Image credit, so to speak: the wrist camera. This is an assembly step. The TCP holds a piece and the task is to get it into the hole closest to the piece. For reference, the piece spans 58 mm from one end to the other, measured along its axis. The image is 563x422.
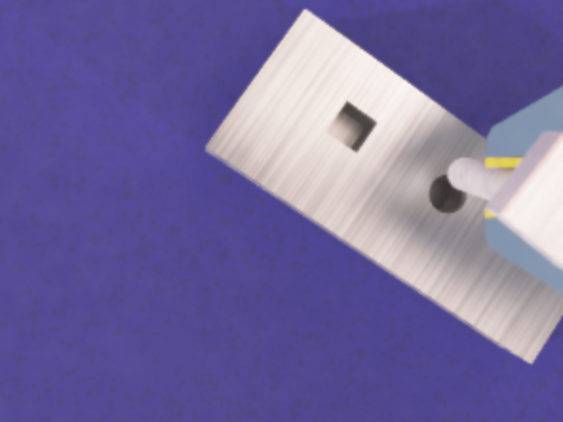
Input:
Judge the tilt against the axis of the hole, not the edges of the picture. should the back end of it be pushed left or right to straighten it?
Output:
right

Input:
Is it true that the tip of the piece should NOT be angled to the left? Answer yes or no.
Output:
no

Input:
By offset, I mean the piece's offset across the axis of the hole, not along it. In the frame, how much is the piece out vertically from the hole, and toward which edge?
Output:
3.4 mm, toward the top edge

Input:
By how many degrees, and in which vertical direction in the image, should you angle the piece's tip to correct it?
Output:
4° down

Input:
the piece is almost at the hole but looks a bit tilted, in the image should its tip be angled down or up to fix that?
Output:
its tip should be angled down.
